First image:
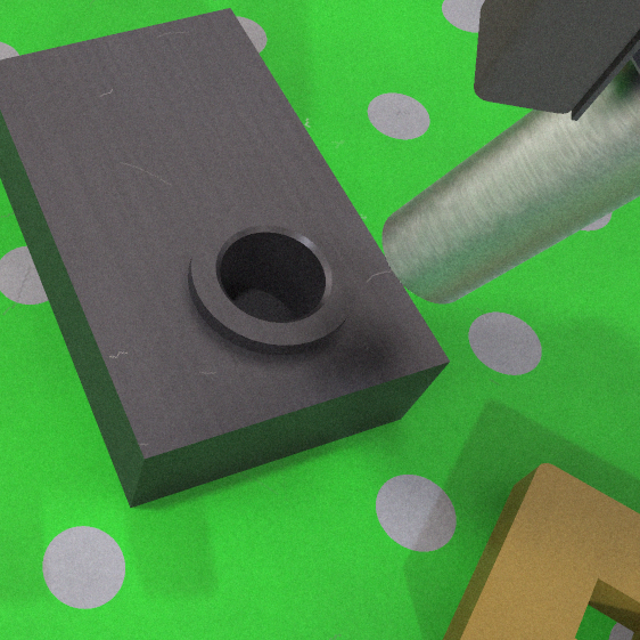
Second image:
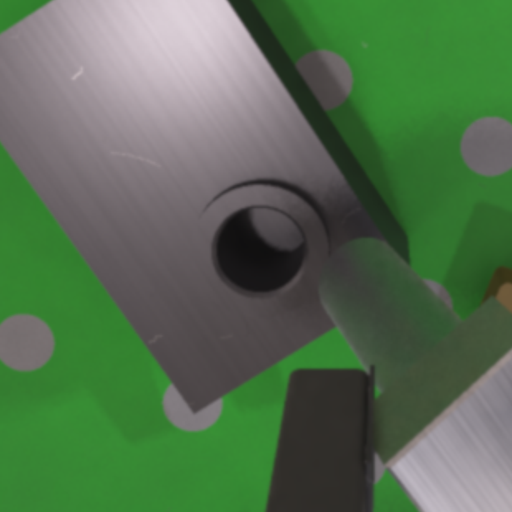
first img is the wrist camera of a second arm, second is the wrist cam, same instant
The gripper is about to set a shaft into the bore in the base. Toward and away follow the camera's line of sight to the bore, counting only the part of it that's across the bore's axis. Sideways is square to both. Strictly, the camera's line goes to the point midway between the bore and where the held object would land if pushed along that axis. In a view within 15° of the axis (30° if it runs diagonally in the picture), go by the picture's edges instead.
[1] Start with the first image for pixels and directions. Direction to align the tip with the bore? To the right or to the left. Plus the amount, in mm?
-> 19 mm left
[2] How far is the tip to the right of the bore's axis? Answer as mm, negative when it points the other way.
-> +19
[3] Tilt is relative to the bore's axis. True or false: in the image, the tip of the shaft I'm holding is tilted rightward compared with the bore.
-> False
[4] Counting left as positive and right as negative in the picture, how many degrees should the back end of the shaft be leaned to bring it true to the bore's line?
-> 19°
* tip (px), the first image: (420, 258)
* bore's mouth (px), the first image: (273, 272)
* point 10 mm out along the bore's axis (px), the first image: (288, 237)
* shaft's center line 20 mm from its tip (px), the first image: (526, 190)
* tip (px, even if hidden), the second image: (358, 278)
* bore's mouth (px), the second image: (259, 252)
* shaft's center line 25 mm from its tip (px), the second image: (411, 343)
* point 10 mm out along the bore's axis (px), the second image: (252, 274)
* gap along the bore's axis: 12 mm
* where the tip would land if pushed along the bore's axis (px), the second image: (360, 252)
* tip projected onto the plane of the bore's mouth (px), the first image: (394, 298)
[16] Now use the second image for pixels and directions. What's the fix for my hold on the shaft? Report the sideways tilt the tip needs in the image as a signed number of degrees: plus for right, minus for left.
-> 20°
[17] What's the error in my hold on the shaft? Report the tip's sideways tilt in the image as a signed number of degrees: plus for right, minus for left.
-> -20°
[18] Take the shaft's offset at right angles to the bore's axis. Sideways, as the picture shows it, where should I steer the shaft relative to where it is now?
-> Further left
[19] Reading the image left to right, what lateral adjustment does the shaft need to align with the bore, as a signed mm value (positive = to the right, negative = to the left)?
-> -19 mm
